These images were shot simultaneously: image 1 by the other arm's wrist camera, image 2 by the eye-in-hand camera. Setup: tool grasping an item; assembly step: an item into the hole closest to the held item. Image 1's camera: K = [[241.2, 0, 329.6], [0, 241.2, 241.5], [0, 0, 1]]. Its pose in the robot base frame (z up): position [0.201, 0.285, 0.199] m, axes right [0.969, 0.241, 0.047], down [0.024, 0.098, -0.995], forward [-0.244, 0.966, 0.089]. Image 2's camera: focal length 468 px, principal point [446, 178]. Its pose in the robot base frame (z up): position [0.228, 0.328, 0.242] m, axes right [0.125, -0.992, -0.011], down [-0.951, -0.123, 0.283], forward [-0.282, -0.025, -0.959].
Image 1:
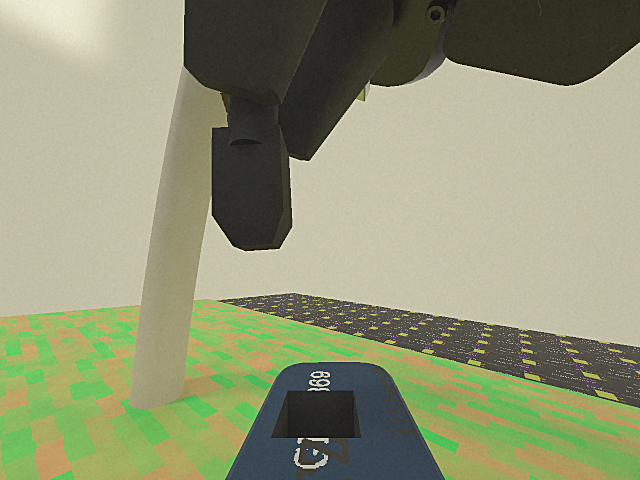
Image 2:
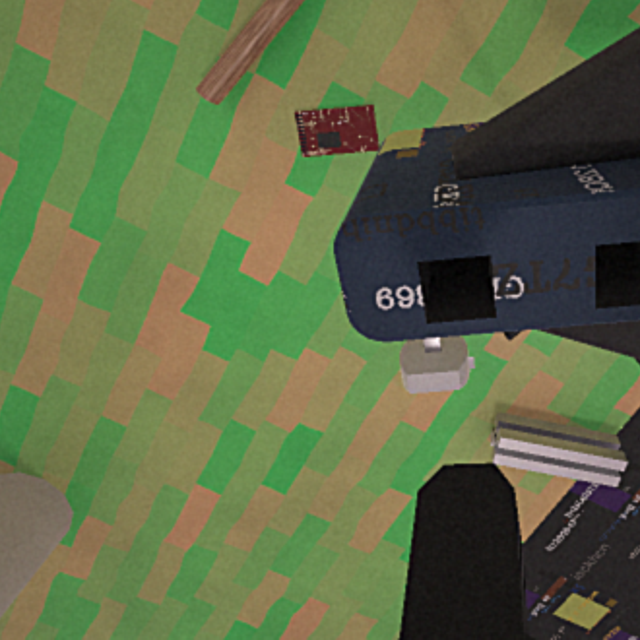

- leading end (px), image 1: [258, 247]
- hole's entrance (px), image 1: [318, 410]
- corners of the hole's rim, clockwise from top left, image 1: [287, 390], [353, 390], [361, 437], [270, 437]
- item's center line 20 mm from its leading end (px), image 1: [255, 131]
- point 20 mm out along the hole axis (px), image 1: [318, 274]
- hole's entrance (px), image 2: [457, 290]
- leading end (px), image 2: [472, 480]
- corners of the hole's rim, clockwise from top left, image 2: [417, 261], [491, 254], [496, 317], [426, 323]
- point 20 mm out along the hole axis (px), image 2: [461, 387]
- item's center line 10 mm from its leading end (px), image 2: [470, 585]
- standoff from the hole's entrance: 24.1 mm
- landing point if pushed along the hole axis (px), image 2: [465, 339]
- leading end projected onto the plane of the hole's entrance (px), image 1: [254, 411]
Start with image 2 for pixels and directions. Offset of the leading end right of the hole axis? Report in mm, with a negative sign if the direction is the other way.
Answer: 0.8
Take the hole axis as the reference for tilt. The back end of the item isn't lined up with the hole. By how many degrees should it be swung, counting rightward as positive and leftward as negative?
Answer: +4°
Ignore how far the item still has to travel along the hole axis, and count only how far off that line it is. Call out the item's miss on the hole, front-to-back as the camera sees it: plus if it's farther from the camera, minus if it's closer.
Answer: +9.3 mm
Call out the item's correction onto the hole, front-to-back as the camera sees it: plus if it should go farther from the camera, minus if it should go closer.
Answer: -9.3 mm
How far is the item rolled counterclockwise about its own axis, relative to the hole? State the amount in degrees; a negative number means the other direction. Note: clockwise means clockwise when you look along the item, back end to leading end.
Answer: 2
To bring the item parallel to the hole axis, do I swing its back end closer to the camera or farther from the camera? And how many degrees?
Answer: closer, 4°
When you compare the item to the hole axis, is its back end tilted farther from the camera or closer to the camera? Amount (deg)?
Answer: farther, 4°
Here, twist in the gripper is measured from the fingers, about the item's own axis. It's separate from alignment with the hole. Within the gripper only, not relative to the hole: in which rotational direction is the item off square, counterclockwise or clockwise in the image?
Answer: Counterclockwise
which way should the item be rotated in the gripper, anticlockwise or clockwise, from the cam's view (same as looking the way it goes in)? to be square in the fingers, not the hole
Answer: clockwise
